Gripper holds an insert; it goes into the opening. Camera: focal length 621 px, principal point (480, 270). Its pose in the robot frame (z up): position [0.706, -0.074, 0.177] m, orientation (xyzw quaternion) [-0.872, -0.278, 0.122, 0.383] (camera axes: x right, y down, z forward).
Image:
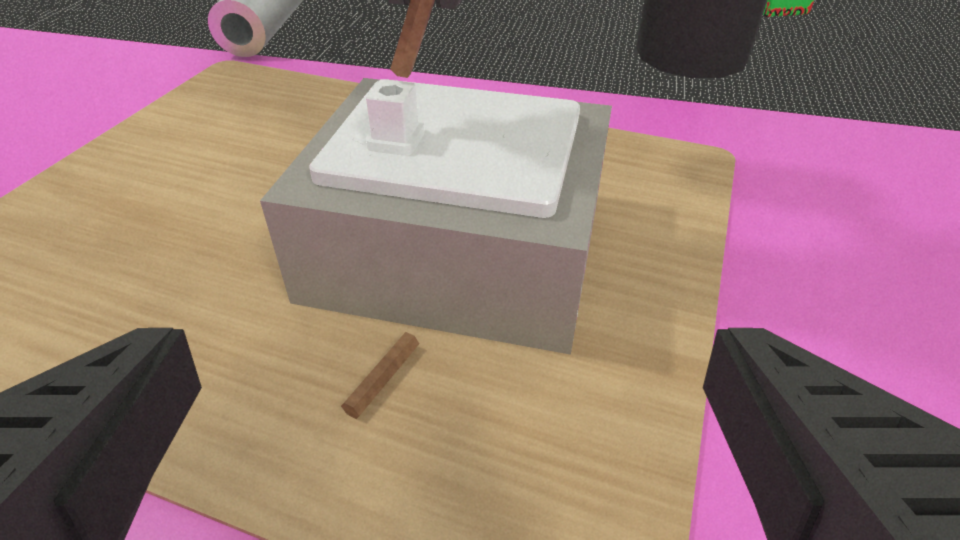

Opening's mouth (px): (391, 90)
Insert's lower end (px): (400, 71)
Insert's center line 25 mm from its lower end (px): (421, 5)
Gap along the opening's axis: 2.8 mm
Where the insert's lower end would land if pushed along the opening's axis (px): (401, 79)
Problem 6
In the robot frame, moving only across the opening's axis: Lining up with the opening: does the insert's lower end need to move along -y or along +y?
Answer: -y
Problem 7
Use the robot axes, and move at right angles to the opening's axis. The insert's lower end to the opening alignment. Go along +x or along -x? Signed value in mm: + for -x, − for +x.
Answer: -2.6
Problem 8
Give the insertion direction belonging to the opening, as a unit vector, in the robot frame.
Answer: [0.00, 0.00, -1.00]
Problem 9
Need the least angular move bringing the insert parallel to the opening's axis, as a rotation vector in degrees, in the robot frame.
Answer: [9, -19, 0]
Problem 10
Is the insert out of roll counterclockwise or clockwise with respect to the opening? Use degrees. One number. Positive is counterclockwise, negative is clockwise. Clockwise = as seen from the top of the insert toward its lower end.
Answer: 0
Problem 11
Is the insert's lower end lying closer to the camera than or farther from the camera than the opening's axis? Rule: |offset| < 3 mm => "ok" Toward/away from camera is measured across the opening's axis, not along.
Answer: Farther
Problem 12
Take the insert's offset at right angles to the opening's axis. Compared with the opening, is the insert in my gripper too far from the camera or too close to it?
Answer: It's too far from the camera.
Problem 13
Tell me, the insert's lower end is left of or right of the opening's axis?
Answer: Right
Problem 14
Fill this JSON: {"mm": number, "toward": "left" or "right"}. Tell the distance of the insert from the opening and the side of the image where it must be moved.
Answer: {"mm": 4.0, "toward": "left"}
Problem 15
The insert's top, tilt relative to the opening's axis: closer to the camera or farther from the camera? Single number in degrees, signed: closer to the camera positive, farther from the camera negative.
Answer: 7
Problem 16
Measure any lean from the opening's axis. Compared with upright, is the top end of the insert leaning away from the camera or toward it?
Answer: toward
